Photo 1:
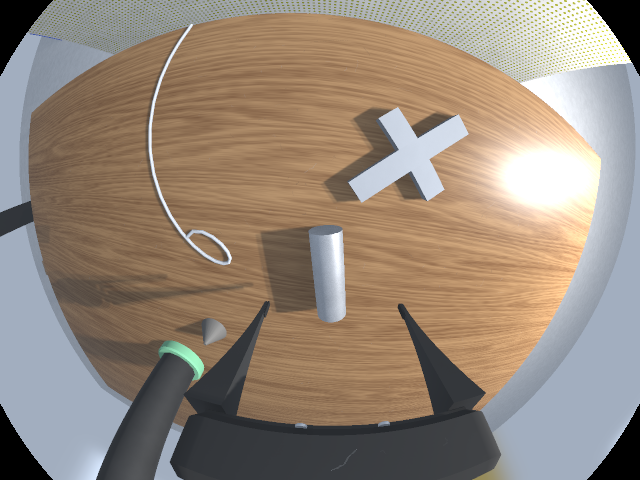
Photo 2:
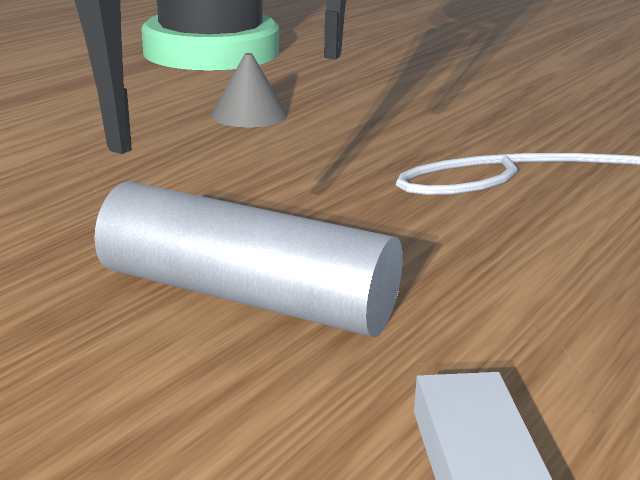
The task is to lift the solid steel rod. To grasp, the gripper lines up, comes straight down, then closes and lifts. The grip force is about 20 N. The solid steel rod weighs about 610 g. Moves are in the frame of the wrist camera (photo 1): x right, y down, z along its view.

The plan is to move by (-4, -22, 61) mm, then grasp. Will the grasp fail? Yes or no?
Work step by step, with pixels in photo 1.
Open fingertips: (277, 267) and (376, 269)
Their height above the table: 7 mm
Way in: clear.
The fingers overlap it by 25 mm from their tips.
Width at the pads: 32 mm
Once gripped, the pads press on it about 5° from head-on.
Weight: about 610 g
Center of mass: (329, 275), 3 mm horizontally from the middle of where it's gripped
The pads can hold that.
Answer: No

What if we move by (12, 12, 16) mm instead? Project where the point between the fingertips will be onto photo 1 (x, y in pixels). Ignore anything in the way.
(347, 313)

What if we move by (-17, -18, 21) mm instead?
(314, 279)

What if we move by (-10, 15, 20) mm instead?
(321, 315)

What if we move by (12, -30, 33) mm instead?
(346, 264)
